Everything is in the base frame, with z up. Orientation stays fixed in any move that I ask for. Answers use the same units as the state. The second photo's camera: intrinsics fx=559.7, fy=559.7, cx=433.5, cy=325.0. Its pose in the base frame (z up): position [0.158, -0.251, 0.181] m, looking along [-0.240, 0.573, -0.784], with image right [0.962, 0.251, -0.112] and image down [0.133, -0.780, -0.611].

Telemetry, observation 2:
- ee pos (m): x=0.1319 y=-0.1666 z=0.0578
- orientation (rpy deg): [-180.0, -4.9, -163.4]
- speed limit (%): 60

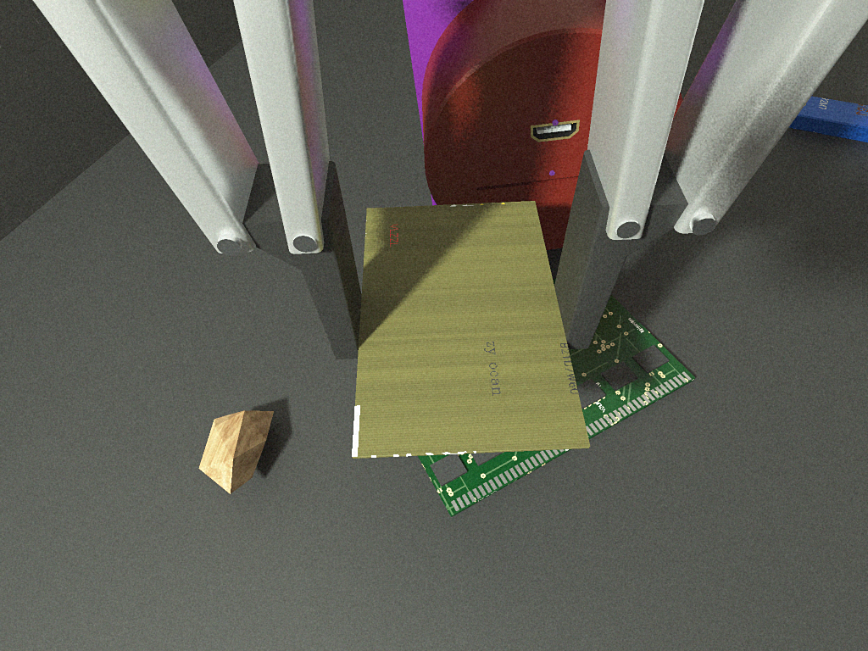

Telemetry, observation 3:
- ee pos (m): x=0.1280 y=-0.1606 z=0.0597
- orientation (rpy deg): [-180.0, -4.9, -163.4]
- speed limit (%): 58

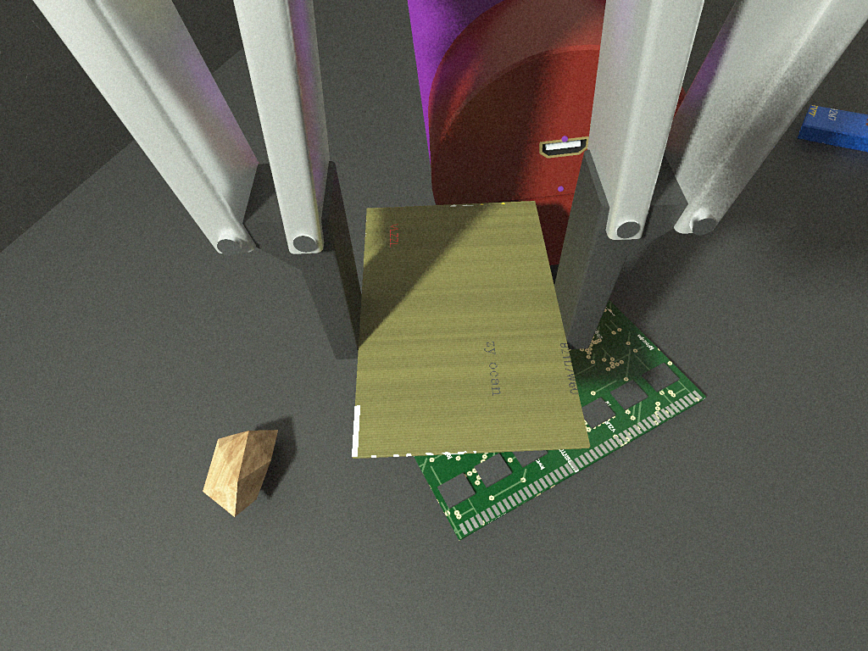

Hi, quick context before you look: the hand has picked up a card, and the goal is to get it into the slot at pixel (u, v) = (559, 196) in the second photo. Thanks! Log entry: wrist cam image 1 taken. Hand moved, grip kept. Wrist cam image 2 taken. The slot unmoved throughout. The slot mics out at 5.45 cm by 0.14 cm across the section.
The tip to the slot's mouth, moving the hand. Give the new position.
x=0.1602 y=-0.1325 z=0.0435
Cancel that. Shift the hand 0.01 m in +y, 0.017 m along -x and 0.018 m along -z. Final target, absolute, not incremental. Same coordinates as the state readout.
x=0.1110 y=-0.1506 z=0.0417
